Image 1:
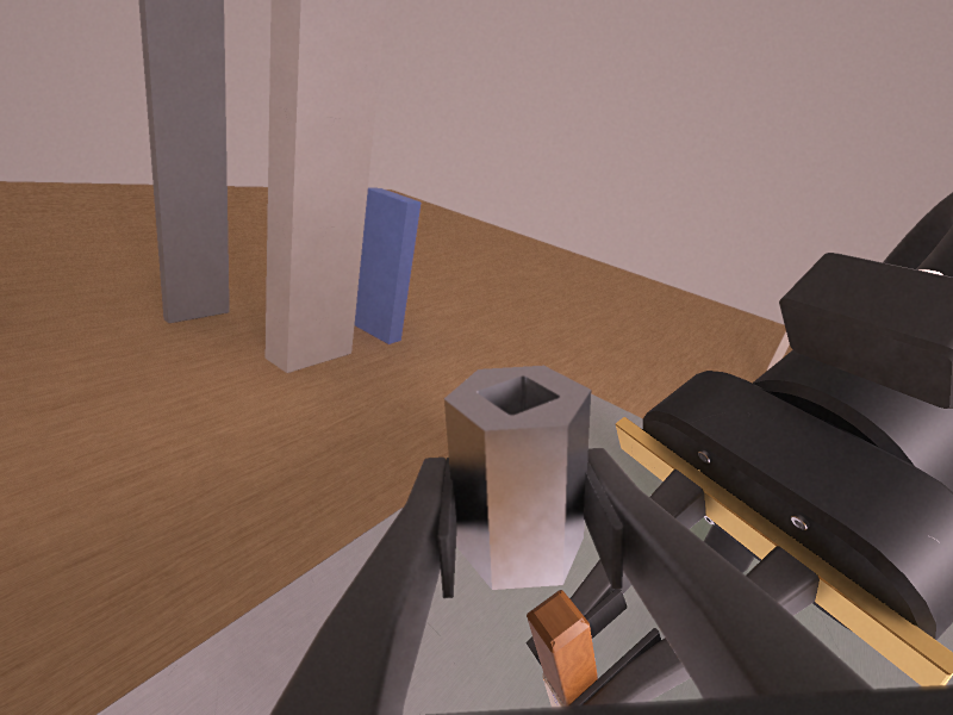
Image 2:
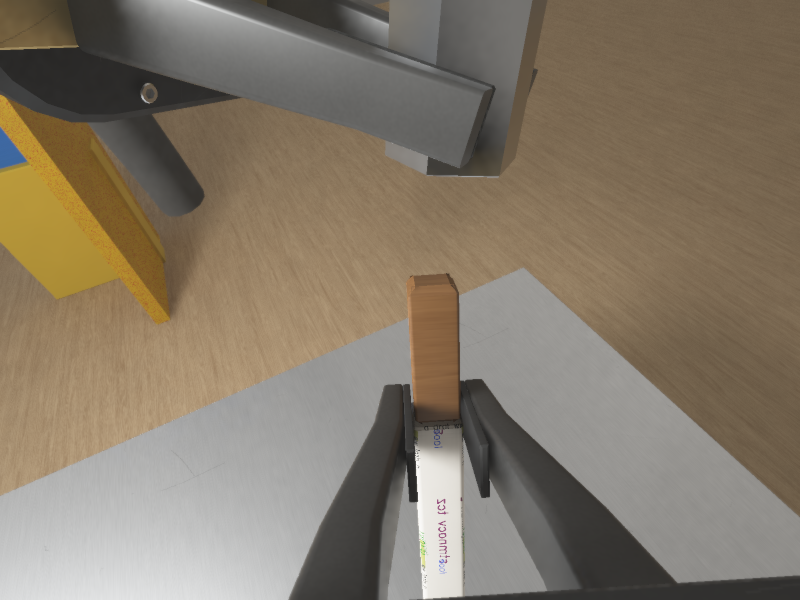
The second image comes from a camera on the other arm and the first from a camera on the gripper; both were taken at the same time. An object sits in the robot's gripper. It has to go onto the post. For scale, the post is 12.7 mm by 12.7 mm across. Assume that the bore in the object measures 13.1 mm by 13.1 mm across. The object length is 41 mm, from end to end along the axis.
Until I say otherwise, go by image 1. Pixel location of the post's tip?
(556, 616)
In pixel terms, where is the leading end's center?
(520, 542)
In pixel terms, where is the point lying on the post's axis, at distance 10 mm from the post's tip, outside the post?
(552, 597)
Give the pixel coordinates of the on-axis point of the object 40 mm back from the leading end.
(517, 398)
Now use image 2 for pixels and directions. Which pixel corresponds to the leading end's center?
(451, 157)
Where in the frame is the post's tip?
(431, 279)
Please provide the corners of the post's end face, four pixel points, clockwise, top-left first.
(409, 274), (448, 272), (454, 285), (411, 287)
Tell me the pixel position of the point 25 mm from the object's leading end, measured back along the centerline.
(465, 33)
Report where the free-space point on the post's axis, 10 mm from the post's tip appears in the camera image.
(429, 241)
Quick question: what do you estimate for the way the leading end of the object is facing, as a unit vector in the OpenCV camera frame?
[-0.05, 0.82, 0.57]
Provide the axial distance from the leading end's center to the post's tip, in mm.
29.2 mm
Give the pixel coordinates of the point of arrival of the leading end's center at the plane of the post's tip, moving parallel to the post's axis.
(453, 275)
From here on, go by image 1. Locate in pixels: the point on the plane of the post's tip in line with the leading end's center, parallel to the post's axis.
(536, 603)
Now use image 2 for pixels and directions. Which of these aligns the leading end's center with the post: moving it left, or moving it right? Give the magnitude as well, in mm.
left, 5.7 mm
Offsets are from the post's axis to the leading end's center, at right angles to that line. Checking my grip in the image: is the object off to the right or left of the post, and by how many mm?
Right, 5.7 mm
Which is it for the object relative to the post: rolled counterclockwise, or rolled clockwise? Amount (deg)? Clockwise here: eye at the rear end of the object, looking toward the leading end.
counterclockwise, 4°
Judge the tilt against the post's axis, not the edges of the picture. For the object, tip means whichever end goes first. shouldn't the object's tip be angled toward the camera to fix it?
yes
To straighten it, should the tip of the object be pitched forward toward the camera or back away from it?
The tip should be pitched forward toward the camera.
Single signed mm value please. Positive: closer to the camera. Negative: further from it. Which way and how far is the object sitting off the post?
-3.0
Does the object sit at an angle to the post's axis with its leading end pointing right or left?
left
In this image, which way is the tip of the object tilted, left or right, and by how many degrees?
Left, 7 degrees
